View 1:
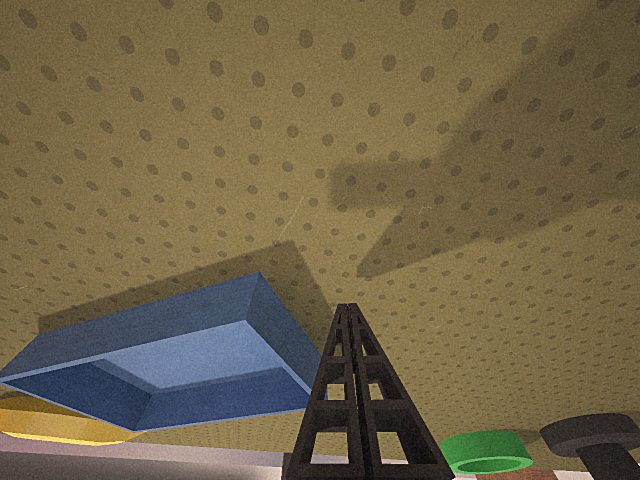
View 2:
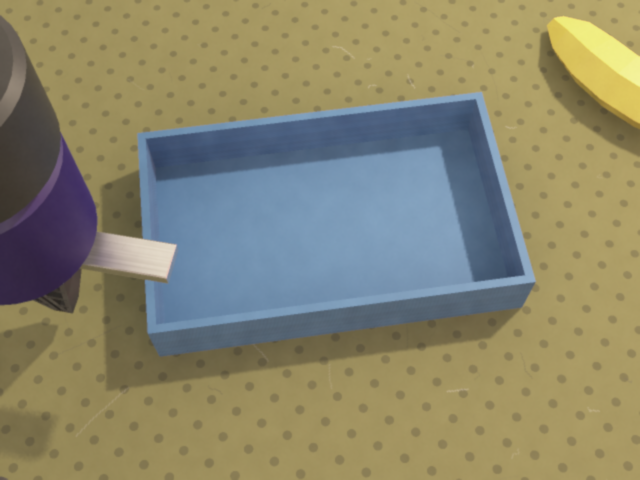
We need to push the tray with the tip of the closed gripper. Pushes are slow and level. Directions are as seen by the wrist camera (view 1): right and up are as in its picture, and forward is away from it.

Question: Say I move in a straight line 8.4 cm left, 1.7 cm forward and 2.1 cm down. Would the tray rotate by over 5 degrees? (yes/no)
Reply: yes

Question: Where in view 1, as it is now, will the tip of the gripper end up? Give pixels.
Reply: [203, 336]

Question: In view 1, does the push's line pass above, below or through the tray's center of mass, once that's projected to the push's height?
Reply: Above it
